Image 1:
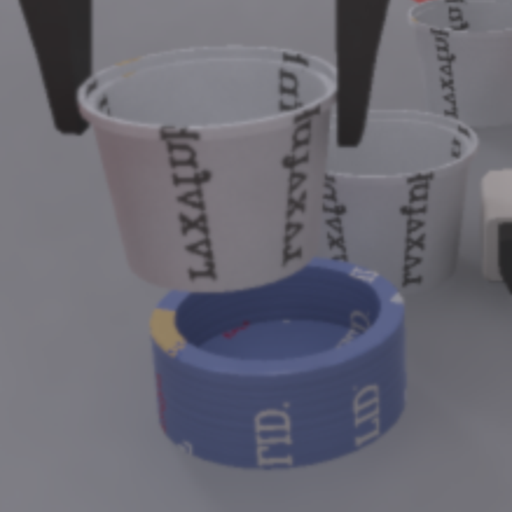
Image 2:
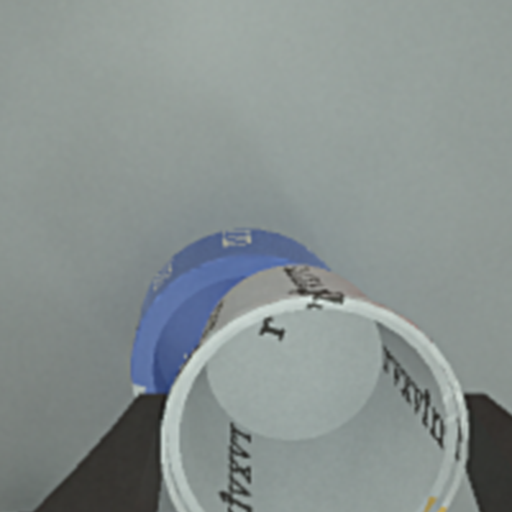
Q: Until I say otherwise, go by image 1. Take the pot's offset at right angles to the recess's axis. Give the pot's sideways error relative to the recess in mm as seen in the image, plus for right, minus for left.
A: -9.1 mm
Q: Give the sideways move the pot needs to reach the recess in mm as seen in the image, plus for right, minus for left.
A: +9.1 mm
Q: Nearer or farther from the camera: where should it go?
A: farther
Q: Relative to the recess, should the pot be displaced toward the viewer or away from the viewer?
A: Away from the viewer
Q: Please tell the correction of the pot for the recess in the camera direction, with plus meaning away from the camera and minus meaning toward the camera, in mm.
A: +8.8 mm
